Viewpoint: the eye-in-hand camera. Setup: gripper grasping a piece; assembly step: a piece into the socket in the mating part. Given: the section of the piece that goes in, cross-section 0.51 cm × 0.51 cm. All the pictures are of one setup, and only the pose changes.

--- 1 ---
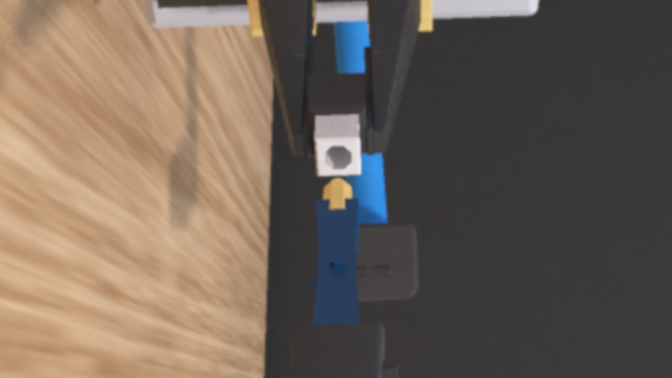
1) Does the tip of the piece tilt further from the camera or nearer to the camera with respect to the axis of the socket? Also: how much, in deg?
0.0°

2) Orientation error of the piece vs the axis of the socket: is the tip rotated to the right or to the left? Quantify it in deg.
0.0°

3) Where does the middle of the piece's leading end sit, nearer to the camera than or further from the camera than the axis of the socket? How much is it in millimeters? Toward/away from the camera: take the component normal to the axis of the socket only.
0 mm
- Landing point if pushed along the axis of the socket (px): (338, 157)
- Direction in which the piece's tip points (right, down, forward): [-0.03, -0.67, 0.74]

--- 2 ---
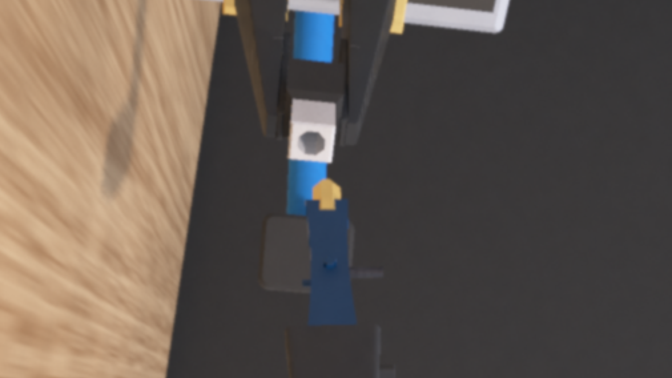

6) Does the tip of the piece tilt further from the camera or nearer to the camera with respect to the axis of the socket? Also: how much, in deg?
0.2° further

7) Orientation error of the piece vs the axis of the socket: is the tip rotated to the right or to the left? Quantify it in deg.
2.1° left

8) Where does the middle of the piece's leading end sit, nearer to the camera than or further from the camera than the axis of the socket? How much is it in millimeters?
1 mm further
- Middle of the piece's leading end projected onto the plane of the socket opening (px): (326, 149)
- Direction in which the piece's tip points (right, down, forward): [-0.06, -0.67, 0.74]

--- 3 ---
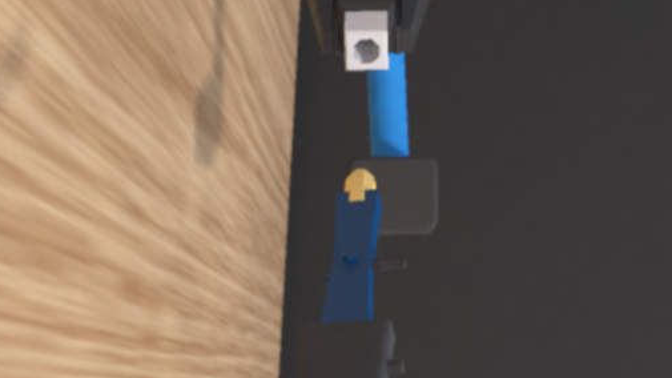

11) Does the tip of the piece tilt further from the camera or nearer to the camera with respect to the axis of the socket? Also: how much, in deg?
1.3° nearer

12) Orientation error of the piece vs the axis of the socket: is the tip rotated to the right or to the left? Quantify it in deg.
2.3° right

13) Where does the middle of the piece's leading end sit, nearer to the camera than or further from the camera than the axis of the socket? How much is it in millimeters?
10 mm further
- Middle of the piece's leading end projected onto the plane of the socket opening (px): (363, 93)
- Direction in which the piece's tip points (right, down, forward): [0.04, -0.70, 0.71]

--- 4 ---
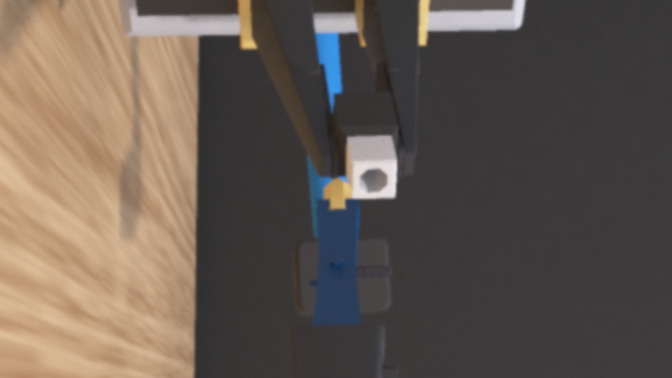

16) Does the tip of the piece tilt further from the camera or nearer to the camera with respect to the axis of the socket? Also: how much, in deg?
1.0° further

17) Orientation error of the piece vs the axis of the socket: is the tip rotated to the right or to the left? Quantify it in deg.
5.1° right
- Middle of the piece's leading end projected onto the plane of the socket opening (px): (337, 184)
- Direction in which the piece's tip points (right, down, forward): [-0.03, -0.67, 0.74]

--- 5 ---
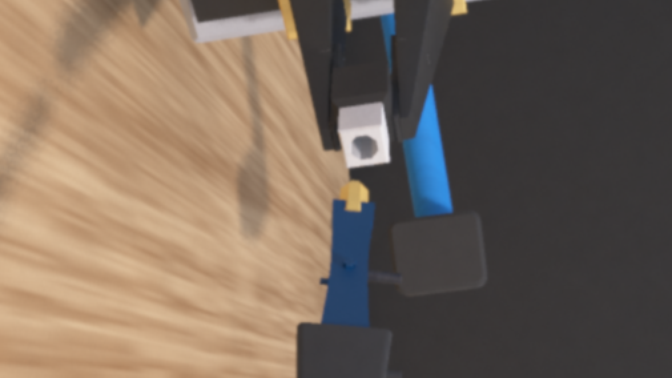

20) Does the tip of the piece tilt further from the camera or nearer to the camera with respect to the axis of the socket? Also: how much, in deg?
0.2° further

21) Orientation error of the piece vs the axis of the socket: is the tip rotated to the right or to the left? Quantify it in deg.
1.5° right

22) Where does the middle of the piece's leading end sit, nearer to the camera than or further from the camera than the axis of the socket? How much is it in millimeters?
3 mm further
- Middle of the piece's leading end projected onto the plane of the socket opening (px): (355, 158)
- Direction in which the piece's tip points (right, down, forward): [0.02, -0.67, 0.74]

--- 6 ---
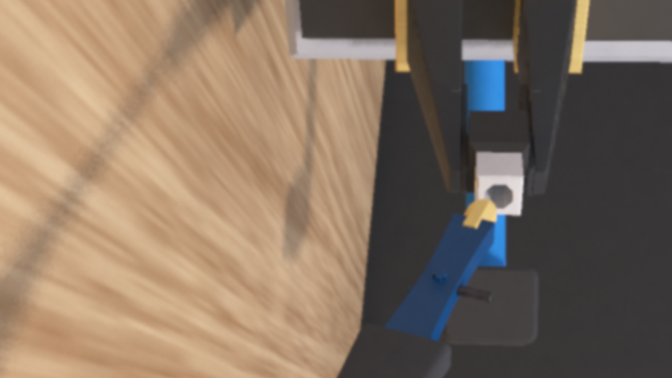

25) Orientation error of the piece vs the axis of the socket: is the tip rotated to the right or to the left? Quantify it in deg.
18.4° right
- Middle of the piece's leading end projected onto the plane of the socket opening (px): (486, 196)
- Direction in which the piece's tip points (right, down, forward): [0.38, -0.60, 0.70]
